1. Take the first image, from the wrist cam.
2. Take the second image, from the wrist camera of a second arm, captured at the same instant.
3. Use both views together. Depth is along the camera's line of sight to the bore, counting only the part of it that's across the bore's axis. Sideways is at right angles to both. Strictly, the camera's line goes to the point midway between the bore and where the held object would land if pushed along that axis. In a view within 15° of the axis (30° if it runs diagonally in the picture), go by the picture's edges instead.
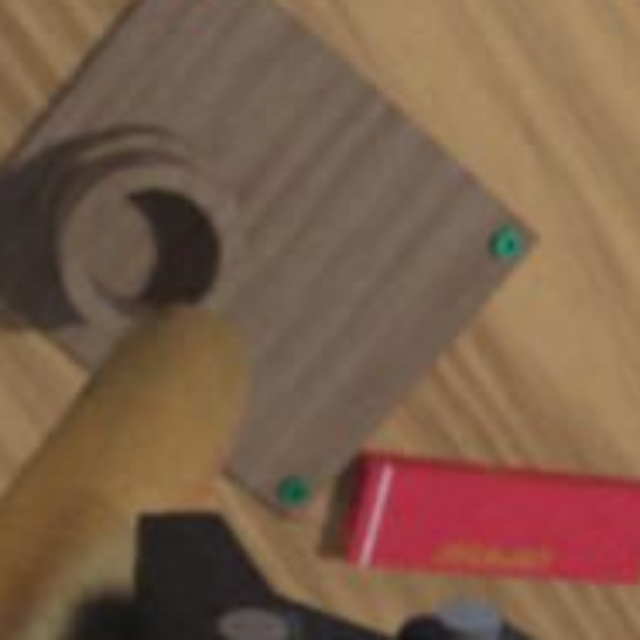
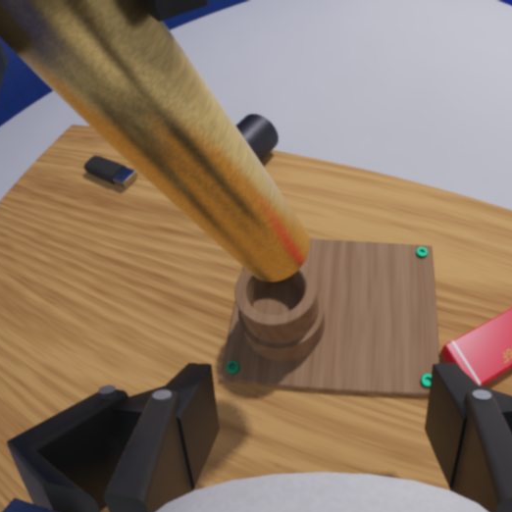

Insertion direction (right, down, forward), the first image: [0.00, -0.23, 0.97]
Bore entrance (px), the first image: [152, 257]
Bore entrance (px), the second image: [275, 287]
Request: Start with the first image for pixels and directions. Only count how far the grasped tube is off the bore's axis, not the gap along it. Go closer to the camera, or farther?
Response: Closer.
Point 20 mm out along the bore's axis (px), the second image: [266, 253]
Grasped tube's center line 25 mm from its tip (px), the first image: [144, 439]
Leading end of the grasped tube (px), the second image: [276, 249]
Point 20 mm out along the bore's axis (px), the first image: [168, 291]
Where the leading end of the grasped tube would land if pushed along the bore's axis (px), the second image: [288, 304]
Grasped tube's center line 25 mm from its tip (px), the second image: [234, 201]
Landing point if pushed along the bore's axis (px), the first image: [154, 308]
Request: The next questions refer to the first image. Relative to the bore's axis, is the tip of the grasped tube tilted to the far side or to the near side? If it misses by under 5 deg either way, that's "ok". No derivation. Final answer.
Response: Far side
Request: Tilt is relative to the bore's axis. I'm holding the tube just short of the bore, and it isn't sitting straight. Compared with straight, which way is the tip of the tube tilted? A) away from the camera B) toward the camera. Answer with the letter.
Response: A
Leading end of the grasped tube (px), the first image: [180, 373]
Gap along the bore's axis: 31.1 mm
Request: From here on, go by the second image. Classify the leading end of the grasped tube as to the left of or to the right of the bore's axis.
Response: Right
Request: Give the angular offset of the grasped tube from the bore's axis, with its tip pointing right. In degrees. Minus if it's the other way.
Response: 17
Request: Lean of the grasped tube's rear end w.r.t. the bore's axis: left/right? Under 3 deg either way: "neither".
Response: Left
